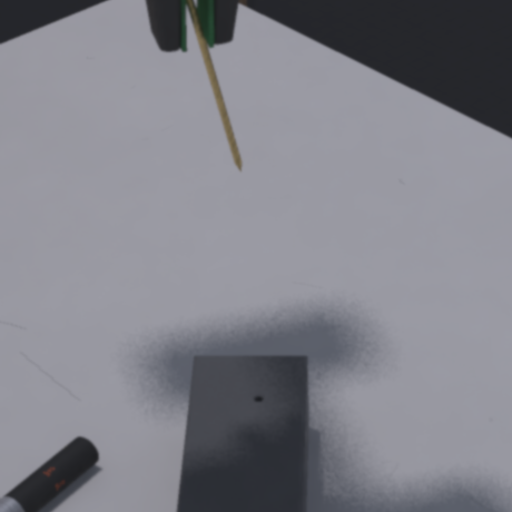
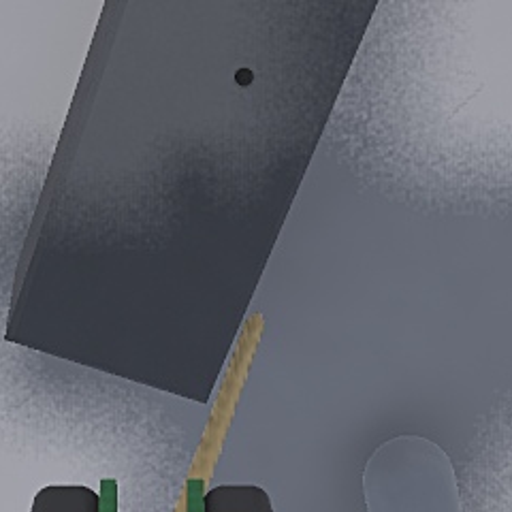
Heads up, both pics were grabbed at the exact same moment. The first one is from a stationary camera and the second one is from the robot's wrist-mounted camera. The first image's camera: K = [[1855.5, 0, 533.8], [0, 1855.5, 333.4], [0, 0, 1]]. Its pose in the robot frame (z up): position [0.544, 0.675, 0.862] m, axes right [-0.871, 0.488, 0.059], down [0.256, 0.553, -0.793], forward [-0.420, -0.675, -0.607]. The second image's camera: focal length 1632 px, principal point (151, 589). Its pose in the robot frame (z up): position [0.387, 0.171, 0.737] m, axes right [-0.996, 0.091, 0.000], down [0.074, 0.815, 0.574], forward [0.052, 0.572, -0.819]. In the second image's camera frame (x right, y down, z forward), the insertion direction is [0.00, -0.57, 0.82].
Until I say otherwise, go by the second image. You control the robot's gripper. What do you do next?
Swing the gripped nail's tail end 12° to the right and 2° further from the camera, pivoting on its tip. Move the gripped nail 2.1 mm to the right and 1.2 mm further from the camera. Then slide it straight in.
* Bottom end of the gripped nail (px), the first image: (241, 171)
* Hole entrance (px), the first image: (258, 398)
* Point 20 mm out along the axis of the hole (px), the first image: (256, 348)
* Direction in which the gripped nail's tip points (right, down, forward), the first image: [0.13, 0.73, 0.67]
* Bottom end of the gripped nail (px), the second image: (259, 313)
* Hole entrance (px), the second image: (244, 77)
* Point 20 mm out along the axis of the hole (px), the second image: (250, 122)
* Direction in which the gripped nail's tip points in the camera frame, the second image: [0.21, -0.56, 0.80]
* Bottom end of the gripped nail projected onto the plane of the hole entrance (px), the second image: (229, 72)
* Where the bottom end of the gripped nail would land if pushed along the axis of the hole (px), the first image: (250, 398)
